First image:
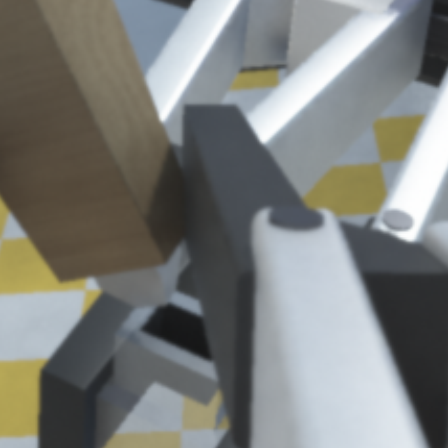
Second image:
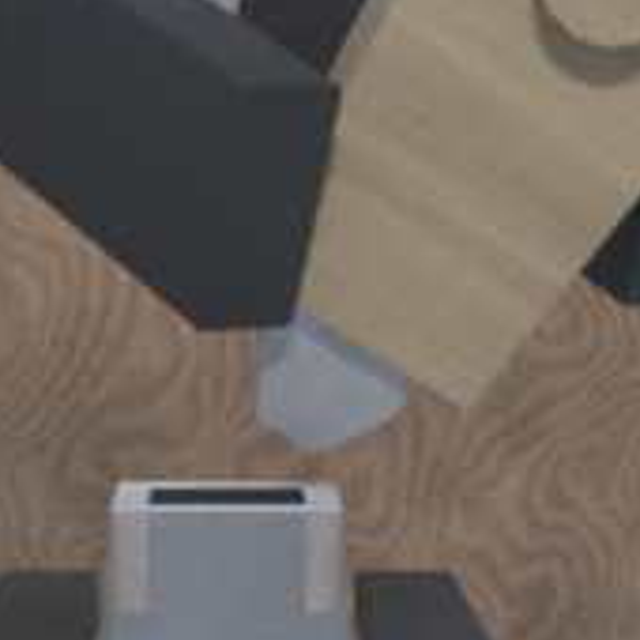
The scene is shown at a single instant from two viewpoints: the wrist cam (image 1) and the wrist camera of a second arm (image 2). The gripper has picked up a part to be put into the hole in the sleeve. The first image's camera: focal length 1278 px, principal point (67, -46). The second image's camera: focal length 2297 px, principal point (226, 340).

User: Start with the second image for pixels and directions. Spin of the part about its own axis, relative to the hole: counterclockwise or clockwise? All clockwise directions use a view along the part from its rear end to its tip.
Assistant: counterclockwise

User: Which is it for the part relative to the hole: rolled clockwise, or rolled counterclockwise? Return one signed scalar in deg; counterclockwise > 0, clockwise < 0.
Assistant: +5
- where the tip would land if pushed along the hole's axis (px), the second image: (284, 493)
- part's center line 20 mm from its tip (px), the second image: (461, 157)

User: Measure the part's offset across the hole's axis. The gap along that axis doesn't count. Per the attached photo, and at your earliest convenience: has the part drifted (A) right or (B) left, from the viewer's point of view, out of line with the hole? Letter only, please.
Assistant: A
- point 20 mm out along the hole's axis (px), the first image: (194, 199)
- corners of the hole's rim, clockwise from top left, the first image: (162, 299), (233, 329), (210, 362), (138, 330)

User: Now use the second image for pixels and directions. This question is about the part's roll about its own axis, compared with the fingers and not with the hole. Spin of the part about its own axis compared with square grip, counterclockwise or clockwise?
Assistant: clockwise
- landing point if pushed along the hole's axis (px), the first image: (155, 323)
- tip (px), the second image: (284, 432)
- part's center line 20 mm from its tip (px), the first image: (80, 158)
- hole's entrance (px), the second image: (226, 496)
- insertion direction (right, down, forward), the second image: [0.00, 0.99, 0.10]
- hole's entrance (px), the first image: (186, 329)
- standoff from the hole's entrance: 3.8 mm

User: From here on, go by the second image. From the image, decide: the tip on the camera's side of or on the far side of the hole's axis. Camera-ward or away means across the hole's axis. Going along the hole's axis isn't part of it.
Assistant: far side

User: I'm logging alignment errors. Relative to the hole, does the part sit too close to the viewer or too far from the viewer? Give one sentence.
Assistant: It sits too far from the viewer.

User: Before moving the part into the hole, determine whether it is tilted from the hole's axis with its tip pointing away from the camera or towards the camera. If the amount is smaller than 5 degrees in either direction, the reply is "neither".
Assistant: neither
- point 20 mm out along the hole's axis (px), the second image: (226, 169)
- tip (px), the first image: (157, 300)
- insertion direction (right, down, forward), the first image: [0.00, 0.87, 0.49]

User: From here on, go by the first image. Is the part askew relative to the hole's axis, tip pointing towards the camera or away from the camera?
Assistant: towards

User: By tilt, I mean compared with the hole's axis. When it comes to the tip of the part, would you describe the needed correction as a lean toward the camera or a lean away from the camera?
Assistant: Away
